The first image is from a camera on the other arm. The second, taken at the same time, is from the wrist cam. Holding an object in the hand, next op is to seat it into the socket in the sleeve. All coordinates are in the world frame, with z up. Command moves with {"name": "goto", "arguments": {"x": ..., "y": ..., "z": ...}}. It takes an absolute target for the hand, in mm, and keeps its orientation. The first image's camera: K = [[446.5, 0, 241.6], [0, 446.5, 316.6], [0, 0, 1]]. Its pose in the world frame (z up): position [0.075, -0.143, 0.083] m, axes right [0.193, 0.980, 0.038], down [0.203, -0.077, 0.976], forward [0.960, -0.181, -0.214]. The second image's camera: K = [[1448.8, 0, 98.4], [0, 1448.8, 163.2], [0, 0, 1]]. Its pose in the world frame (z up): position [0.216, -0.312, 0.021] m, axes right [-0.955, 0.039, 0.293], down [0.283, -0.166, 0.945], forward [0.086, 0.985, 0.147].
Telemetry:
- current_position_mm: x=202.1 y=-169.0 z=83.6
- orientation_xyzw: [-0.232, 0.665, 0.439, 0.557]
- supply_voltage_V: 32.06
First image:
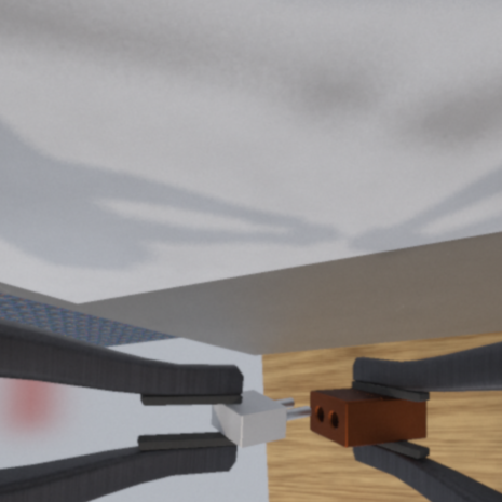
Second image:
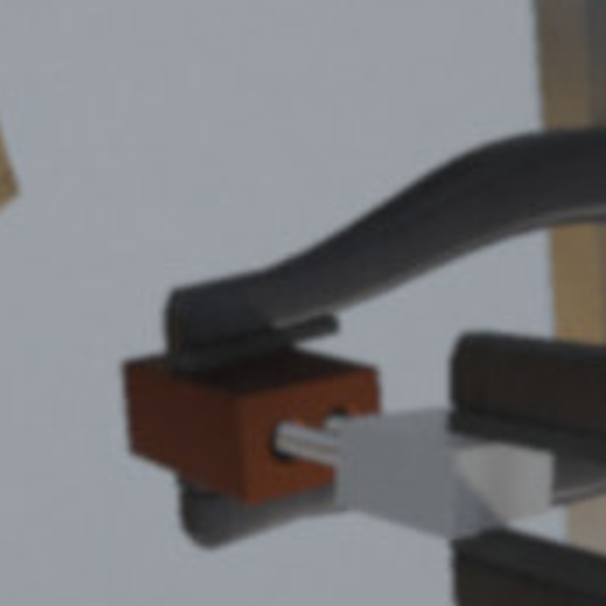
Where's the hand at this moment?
x=202.1 y=-169.0 z=83.6

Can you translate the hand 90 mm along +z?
{"name": "goto", "arguments": {"x": 202.1, "y": -169.0, "z": 173.6}}
